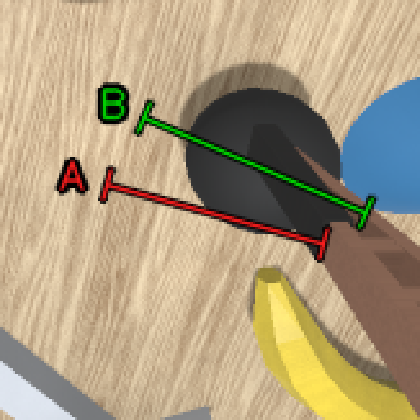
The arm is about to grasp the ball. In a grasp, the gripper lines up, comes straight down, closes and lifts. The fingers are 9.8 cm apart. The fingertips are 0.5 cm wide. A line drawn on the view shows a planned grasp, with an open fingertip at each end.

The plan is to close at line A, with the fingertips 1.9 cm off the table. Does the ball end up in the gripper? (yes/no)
no
